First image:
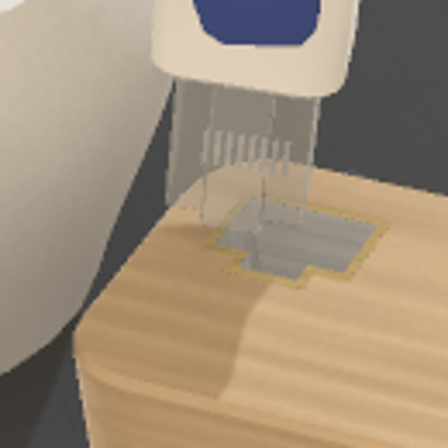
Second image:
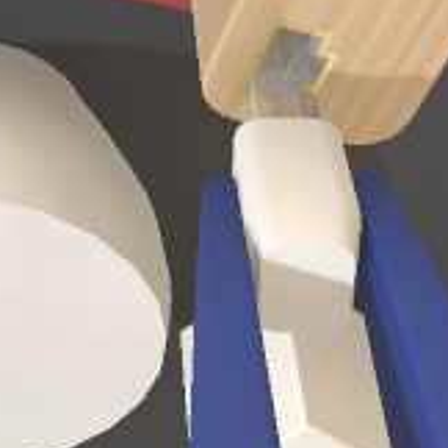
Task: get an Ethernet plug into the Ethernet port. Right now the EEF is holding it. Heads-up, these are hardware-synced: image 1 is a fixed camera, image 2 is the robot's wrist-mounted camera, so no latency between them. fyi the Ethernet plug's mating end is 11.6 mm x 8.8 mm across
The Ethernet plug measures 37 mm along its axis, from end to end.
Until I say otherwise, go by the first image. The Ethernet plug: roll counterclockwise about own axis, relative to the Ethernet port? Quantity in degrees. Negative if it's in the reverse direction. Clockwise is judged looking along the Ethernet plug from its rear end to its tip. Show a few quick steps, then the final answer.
Across its tip, its midline runs from (171, 184) to (305, 206)
Matched to the Ethernet port, that would run from (177, 173) to (298, 217)
So it's rolled about 18° counterclockwise
Answer: 18

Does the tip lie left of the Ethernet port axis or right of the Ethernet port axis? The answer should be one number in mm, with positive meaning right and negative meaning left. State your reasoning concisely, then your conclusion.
Tip at (238, 195), Ethernet port at (296, 235)
Gap along the axis ≈ 2.9 mm
Pushed straight in, it lands at (241, 222)
Its miss has a component of 53.7 px left
Scale that way ≈ 11.66 px/mm
Offset = 53.7 / 11.66 = 4.6 mm
Answer: -4.6

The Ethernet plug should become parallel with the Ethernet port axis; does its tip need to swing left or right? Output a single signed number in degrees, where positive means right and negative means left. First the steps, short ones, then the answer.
Tip at (238, 195)
10 mm back along its center line: (248, 98)
If it were straight, that would be at (226, 100)
The difference has a component of 21.8 px right
At about 11.96 px/mm, that's 21.8 / 11.96 = 1.8 mm
Its rear end leans asin(1.8 / 10) = 10° that way, so its tip points left
Answer: 10

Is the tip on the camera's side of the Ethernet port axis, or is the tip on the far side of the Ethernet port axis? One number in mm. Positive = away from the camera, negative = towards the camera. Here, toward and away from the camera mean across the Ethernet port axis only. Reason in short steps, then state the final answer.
The first image: tip at (238, 195), Ethernet port at (296, 235)
The second image: tip at (273, 104), Ethernet port at (284, 63)
Let g be the gap along the axis, d the offset away from the first image's camera, and s the offset to the right in the first image
s ≈ -4.6 mm
In the first image it looks 3.9 mm out along the axis: 0.8 g + 0.6 d + 0.01 s = 3.9
In the second image it looks -2.7 mm across the axis (right is positive): -1.0 d + 0.02 s = -2.7
Solving: g = 3.0 mm, d = 2.6 mm
Answer: 2.6
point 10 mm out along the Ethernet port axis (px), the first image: (286, 140)
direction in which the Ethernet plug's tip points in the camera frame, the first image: [-0.14, 0.78, 0.61]
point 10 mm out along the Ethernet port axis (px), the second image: (294, 113)
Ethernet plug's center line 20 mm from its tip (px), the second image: (288, 192)
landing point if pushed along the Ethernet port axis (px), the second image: (270, 90)

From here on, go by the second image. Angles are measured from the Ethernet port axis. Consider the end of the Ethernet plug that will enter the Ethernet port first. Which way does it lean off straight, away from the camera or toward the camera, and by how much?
Away from the camera, 11°

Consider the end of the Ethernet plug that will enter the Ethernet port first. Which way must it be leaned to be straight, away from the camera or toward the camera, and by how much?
Toward the camera, 11°
